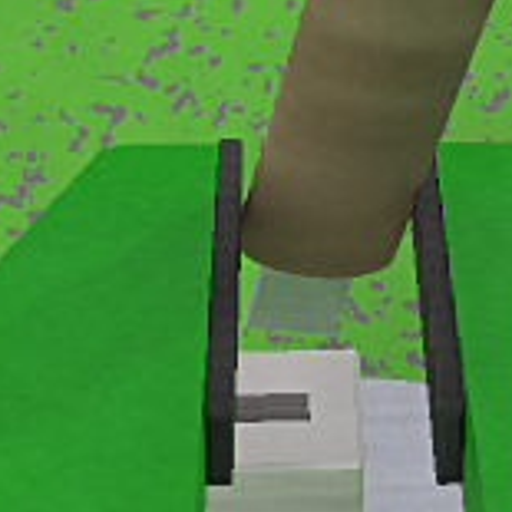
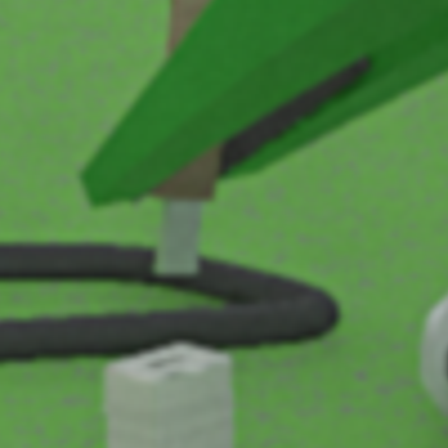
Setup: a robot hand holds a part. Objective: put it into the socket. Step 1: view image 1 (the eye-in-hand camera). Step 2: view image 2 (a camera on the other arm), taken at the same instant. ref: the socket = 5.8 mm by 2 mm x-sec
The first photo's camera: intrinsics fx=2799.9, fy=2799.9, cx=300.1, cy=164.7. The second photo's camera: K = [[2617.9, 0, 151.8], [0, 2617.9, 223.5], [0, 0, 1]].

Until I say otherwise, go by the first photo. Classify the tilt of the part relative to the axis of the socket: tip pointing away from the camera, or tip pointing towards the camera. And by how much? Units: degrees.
Away, 1°
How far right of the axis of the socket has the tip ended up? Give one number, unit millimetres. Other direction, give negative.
1.7
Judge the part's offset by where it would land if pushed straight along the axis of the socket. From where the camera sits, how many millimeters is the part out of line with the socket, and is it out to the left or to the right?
1.7 mm, to the right
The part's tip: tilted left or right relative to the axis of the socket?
Left
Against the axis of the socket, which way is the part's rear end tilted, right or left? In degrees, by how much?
Right, 10°
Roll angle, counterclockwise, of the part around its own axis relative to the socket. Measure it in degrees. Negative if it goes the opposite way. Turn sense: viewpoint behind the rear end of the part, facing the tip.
-2
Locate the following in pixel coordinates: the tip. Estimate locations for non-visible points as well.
(289, 322)
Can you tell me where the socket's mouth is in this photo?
(261, 407)
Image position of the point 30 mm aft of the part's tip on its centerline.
(393, 16)
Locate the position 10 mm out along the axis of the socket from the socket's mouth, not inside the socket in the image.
(260, 323)
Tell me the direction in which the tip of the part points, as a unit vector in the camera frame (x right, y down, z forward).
[-0.18, 0.55, 0.82]
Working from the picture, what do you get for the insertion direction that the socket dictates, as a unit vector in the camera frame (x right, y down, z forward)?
[0.00, 0.57, 0.82]
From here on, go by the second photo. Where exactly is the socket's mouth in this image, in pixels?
(167, 361)
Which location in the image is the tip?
(175, 272)
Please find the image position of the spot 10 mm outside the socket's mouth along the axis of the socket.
(164, 274)
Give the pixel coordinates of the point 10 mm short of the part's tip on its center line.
(184, 184)
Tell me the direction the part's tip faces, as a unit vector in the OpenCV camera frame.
[-0.10, 0.99, 0.11]
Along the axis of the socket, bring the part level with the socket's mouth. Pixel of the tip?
(178, 357)
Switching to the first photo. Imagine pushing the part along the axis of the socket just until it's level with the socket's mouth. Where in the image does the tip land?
(289, 406)
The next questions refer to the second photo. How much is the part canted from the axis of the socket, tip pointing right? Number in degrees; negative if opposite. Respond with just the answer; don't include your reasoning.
-8
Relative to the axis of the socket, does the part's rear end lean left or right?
Right
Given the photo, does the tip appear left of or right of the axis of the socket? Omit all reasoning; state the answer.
Right
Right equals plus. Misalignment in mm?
1.2 mm
